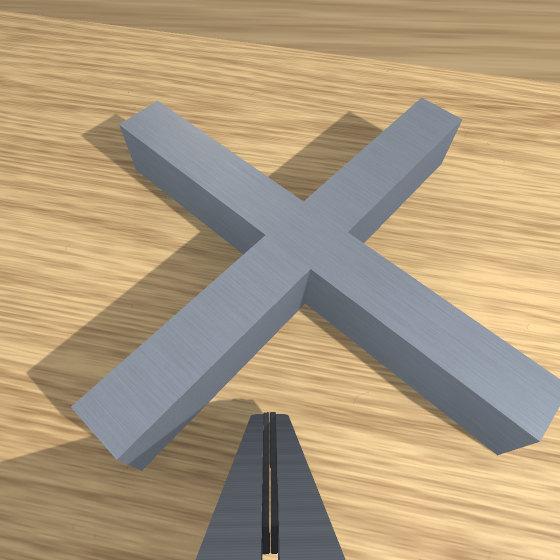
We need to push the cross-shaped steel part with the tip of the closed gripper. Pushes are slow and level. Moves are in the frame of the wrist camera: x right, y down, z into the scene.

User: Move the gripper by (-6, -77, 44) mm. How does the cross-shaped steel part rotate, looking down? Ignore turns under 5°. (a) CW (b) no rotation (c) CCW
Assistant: a
